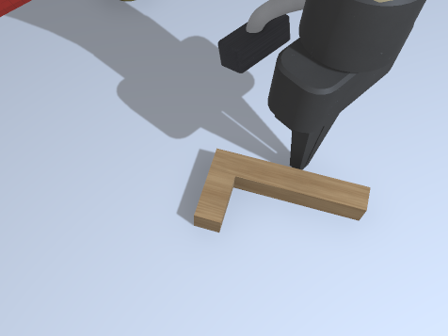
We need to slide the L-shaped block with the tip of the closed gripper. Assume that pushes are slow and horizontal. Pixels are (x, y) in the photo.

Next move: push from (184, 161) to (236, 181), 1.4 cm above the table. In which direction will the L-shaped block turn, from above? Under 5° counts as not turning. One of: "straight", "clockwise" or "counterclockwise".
straight
